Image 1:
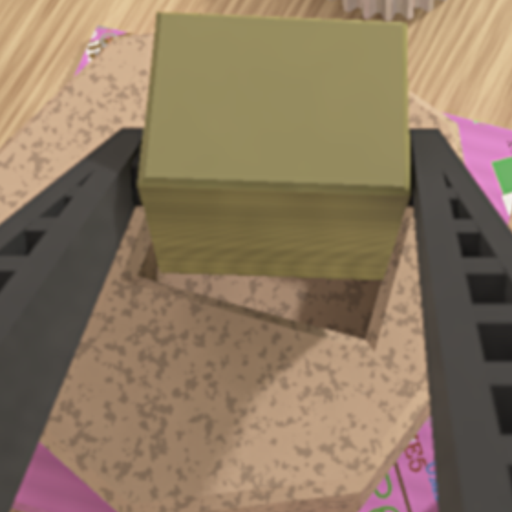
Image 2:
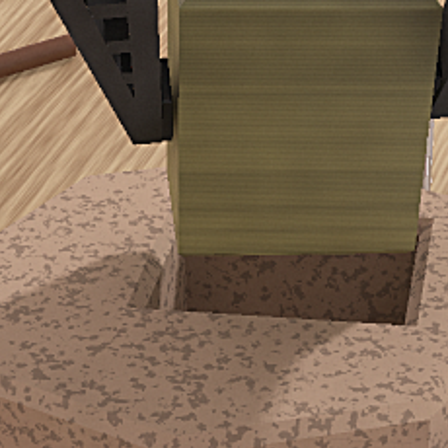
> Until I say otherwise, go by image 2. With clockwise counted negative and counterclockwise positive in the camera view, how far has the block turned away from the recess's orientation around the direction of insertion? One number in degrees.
+15.2°
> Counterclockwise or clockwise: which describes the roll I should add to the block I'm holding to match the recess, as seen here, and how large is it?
Clockwise, 15.2°.
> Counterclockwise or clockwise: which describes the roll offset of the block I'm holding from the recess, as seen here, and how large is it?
Counterclockwise, 15.2°.
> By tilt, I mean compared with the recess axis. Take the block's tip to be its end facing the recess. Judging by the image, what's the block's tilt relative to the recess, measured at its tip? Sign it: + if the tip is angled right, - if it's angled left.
-3.3°
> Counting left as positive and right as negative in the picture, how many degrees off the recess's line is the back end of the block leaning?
-3.3°
